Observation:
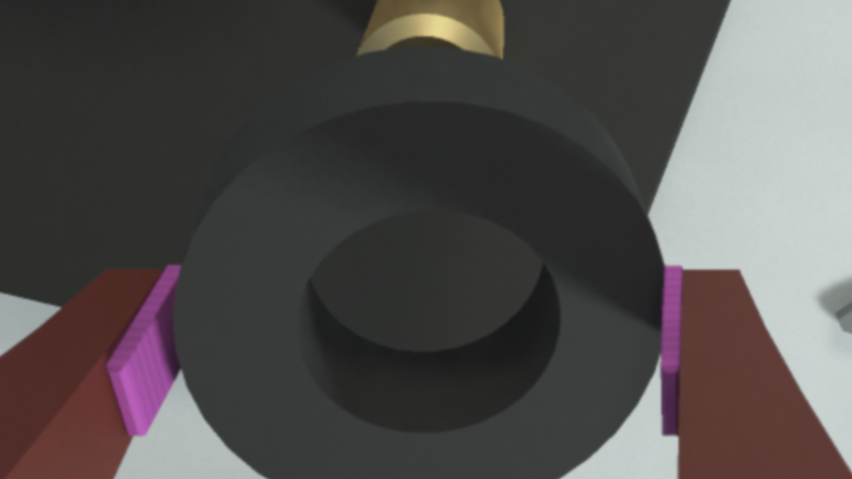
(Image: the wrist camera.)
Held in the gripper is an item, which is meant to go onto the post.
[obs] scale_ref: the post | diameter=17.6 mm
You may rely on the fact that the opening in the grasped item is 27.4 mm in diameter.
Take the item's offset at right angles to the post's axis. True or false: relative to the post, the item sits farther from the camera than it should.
True
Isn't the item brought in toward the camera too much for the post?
No
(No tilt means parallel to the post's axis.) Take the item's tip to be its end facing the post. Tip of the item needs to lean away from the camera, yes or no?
Yes
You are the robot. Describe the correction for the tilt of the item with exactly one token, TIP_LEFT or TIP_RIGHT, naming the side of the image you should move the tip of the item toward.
TIP_RIGHT
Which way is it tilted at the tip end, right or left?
left
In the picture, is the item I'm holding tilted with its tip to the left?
Yes
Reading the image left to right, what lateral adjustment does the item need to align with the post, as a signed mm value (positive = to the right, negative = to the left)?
-3.1 mm
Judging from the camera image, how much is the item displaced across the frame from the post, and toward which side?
3.1 mm toward the right
